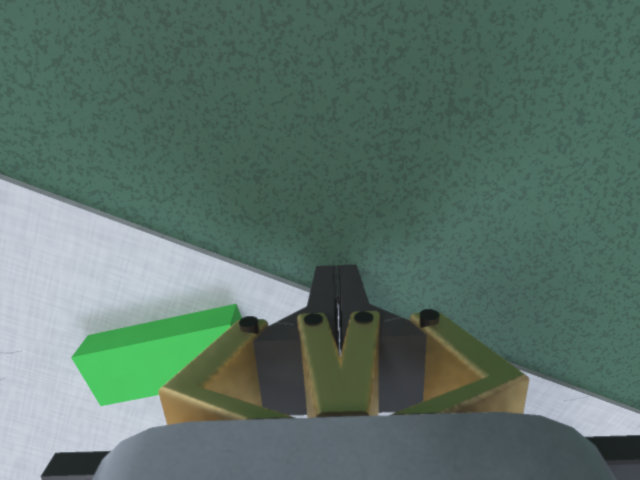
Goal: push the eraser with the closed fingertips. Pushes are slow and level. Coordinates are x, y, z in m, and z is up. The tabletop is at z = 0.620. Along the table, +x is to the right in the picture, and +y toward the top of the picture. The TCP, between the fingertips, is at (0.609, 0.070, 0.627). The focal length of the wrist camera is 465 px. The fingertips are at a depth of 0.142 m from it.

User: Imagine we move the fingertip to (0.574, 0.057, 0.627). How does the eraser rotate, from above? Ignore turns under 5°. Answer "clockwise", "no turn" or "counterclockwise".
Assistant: no turn
